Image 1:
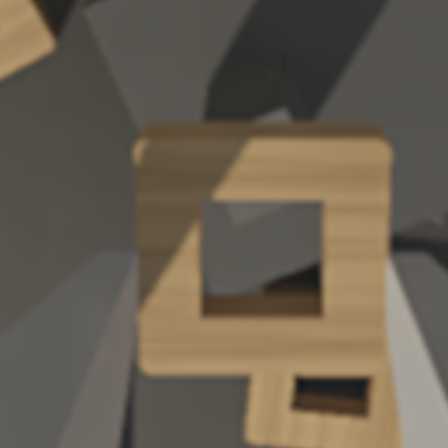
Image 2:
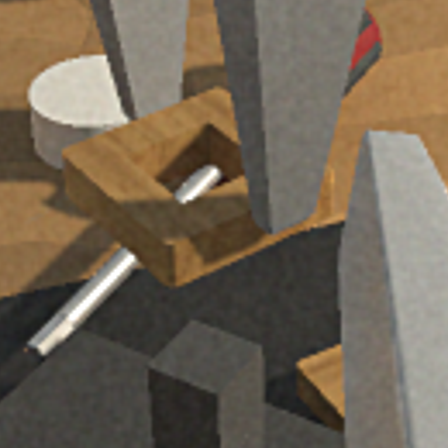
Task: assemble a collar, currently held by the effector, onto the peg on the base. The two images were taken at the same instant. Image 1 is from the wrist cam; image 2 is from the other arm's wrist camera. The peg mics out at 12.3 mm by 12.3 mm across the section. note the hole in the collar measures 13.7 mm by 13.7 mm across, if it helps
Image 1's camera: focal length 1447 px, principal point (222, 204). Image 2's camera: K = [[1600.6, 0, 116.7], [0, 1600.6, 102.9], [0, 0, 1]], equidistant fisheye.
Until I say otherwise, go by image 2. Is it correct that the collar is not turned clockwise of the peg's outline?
No
